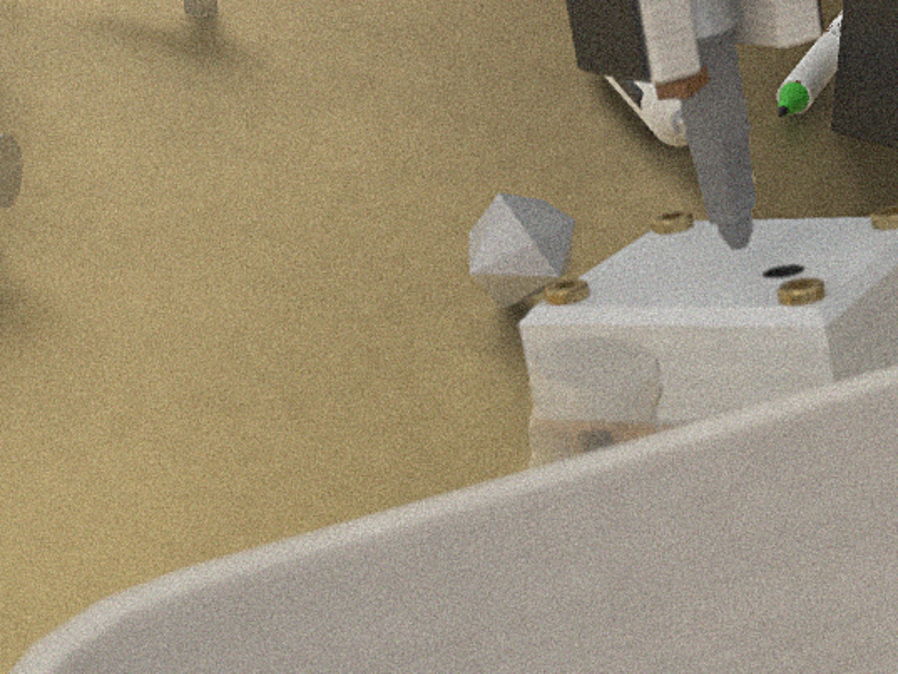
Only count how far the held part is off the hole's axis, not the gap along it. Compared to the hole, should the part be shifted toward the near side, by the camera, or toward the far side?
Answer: Toward the near side, 5.5 mm.
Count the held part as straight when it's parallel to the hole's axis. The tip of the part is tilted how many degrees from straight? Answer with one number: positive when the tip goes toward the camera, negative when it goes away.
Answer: -6.7°
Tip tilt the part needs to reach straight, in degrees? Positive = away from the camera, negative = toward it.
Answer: -6.7°
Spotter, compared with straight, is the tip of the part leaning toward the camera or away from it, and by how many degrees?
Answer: Away from the camera, 6.7°
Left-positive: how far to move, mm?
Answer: -5.7 mm
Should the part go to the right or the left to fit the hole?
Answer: It should go to the right.
